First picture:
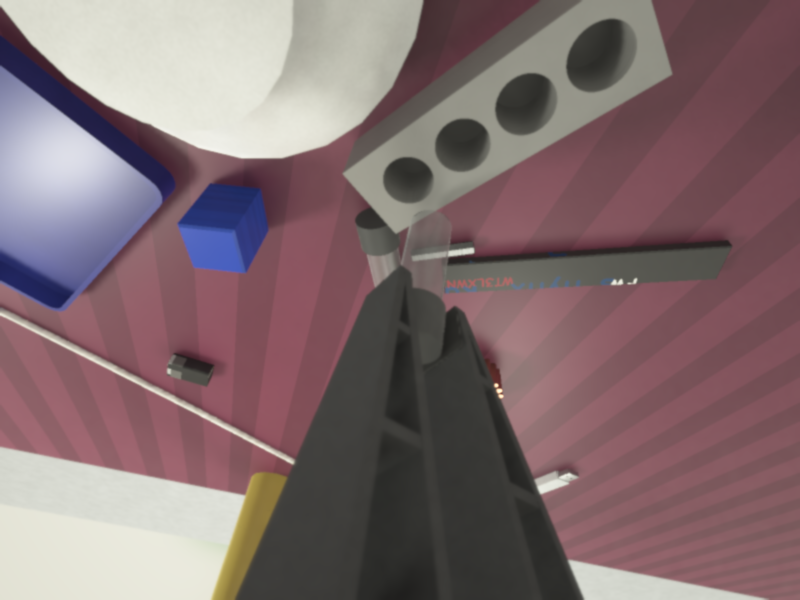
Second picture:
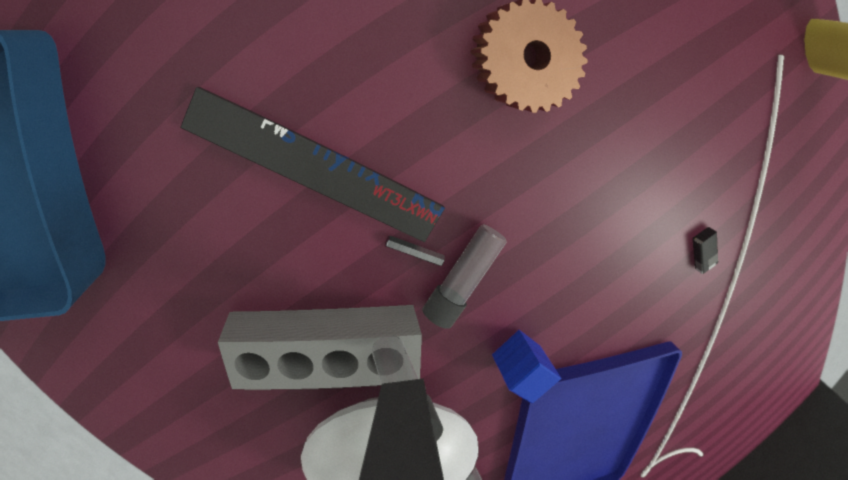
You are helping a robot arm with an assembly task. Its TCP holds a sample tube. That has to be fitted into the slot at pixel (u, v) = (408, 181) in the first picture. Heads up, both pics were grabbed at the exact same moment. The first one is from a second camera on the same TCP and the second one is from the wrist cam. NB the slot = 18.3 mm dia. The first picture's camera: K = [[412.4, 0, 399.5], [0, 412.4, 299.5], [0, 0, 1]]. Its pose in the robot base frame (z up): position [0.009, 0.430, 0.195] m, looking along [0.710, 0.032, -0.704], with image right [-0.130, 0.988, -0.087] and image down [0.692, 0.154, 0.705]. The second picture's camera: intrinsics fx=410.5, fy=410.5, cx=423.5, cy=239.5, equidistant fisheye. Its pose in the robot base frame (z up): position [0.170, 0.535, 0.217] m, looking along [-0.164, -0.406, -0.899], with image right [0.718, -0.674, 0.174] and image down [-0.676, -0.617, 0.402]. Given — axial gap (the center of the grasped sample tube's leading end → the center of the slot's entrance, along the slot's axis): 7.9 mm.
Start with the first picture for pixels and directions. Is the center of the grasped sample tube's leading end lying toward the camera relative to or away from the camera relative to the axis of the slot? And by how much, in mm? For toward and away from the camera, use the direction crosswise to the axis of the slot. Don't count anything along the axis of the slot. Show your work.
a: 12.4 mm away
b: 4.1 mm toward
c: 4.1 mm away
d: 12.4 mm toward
The first picture: tip at [430, 225], slot at [408, 181]
The second picture: tip at [387, 347], slot at [385, 362]
Let g be the gap along the axis, d the offset away from the first picture's camera, and s the offset to the right in the first picture
s ≈ 9.7 mm
In the first picture it looks 14.1 mm out along the axis: 0.49 g + 0.87 d - 0.06 s = 14.1
In the second picture it looks -6.5 mm out along the axis: 0.66 g - 0.53 d - 0.54 s = -6.5
Solving: g = 8.0 mm, d = 12.4 mm
So: a
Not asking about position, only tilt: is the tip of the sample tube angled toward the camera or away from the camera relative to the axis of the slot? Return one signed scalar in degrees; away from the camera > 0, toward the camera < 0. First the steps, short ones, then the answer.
Tip at [430, 225]
30 mm back along its center line: [420, 285]
If it were straight, that would be at [427, 280]
The difference has a component of 5.7 px away from the camera
At about 2.34 px/mm, that's 5.7 / 2.34 = 2.4 mm
Its back end leans asin(2.4 / 30) = 5° that way, so its tip points toward the camera
So: -5
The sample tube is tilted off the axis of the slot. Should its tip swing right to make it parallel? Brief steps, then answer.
Tip at [430, 225]
30 mm back along its center line: [420, 285]
If it were straight, that would be at [427, 280]
The difference has a component of 6.7 px left
At about 3.18 px/mm, that's 6.7 / 3.18 = 2.1 mm
Its back end leans asin(2.1 / 30) = 4° that way, so its tip points right
So: no
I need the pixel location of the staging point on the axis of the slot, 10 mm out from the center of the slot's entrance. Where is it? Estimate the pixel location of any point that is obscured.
[406, 196]
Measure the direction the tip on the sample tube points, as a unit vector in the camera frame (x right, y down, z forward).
[0.16, -0.75, 0.64]
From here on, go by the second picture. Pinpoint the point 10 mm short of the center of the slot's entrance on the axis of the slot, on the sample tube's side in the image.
[387, 375]
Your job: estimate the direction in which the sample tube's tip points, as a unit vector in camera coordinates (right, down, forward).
[-0.28, -0.38, 0.88]
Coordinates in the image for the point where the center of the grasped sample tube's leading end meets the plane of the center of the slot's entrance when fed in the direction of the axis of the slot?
[385, 337]
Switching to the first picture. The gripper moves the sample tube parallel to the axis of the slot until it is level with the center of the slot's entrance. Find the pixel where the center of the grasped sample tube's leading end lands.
[431, 213]
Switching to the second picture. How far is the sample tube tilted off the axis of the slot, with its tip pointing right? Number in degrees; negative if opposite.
-6
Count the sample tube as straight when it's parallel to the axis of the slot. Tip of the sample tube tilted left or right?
Left
